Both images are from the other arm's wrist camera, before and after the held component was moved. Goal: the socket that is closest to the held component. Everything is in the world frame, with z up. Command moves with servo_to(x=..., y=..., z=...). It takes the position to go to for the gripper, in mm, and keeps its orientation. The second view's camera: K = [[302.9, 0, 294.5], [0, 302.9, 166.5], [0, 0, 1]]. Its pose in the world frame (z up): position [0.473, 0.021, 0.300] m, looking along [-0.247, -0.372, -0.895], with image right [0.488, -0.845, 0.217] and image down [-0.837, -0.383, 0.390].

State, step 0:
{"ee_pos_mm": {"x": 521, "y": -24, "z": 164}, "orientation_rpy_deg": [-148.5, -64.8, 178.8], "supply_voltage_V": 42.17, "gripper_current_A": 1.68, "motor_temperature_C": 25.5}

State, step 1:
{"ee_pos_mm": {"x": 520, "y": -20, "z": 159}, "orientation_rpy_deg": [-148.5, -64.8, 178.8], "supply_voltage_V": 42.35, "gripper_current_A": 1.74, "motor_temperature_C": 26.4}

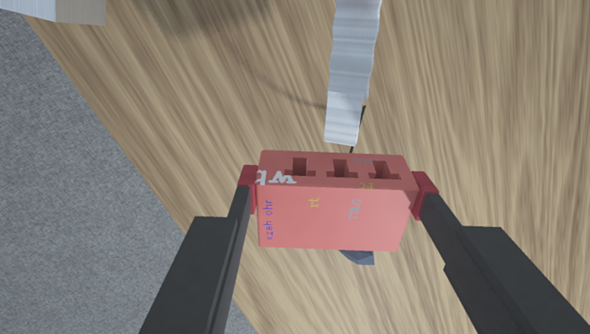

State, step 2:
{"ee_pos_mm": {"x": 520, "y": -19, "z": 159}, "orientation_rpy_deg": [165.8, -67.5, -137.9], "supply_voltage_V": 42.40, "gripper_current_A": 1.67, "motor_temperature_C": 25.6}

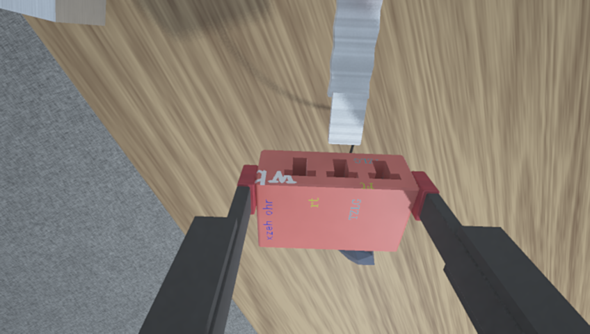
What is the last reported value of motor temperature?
25.6 C
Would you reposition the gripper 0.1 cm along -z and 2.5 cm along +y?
servo_to(x=520, y=6, z=158)
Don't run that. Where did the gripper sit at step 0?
{"x": 521, "y": -24, "z": 164}
